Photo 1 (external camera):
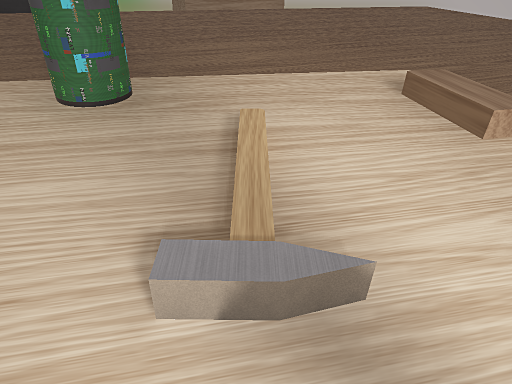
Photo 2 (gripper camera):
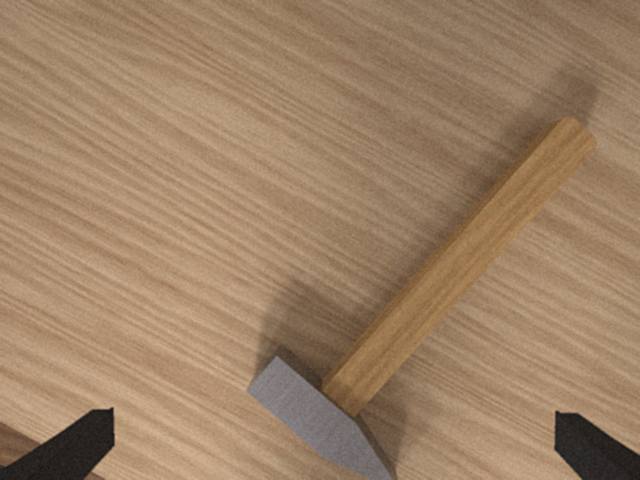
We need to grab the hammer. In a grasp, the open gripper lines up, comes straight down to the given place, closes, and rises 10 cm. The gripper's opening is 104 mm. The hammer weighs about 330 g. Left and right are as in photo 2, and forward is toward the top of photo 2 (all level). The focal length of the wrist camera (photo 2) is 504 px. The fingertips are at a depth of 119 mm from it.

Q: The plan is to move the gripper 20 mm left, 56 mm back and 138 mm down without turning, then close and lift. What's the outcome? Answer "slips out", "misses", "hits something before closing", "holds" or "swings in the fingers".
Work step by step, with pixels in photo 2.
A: Open fingertips: (193, 416) and (394, 418)
Their height above the table: 6 mm
Way in: clear.
The fingers overlap it by 17 mm from their tips.
Width at the pads: 35 mm
Once gripped, the pads press on it about 20° from head-on.
Weight: about 330 g
Center of mass: (334, 395), 14 mm horizontally from the middle of where it's gripped
The pads can hold that.
Answer: holds

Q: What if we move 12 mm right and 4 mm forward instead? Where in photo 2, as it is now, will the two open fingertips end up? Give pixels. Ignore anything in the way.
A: (164, 410) and (607, 413)
